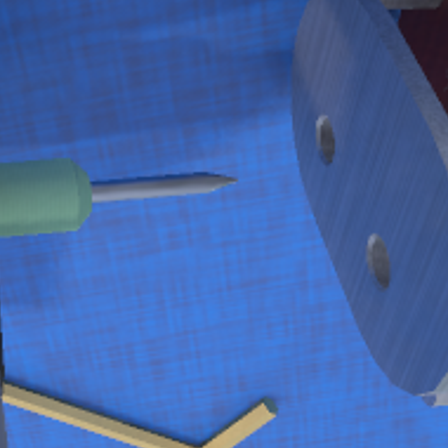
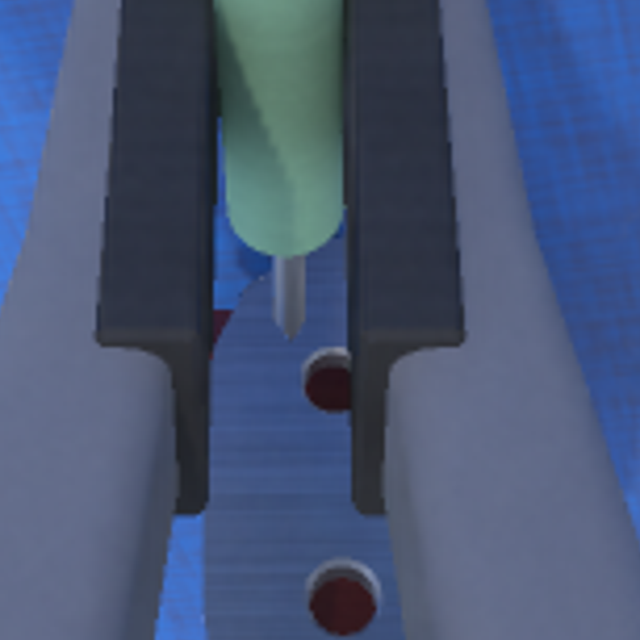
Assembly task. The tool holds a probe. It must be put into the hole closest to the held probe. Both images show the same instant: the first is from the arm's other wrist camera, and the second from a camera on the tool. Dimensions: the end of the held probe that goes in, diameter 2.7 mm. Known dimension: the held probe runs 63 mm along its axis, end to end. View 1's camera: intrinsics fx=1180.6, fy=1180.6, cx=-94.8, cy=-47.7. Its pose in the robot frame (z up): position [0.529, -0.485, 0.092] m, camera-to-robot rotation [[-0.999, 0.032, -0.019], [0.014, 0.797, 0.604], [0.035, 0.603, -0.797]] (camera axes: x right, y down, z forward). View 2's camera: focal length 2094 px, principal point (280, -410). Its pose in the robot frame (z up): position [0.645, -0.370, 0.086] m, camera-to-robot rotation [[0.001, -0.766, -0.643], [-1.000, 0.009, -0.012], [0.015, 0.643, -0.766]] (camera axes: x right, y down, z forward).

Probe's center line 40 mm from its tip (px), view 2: (280, 56)
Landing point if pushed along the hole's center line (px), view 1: (324, 176)
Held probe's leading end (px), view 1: (237, 179)

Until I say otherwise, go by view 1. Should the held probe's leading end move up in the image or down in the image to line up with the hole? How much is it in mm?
Up, 4.5 mm
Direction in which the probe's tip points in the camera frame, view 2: [0.02, 0.74, 0.67]

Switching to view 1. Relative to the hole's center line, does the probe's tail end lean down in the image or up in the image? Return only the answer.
Down

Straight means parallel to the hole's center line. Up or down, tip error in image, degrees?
Up 3°
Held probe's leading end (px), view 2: (290, 338)
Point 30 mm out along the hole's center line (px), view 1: (86, 148)
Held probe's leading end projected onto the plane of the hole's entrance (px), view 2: (290, 407)
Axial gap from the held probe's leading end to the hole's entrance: 11.1 mm

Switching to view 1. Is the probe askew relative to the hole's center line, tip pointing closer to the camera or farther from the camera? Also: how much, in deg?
Farther, 1°

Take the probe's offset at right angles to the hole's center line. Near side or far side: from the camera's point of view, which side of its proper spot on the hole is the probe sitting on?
Far side

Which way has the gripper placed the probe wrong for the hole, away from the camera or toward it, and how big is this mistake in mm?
Away from the camera, 1.3 mm.
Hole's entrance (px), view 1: (324, 140)
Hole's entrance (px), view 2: (334, 380)
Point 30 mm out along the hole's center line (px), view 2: (341, 180)
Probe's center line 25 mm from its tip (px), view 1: (39, 196)

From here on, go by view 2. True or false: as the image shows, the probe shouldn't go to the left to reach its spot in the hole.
True

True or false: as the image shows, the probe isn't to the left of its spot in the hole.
False
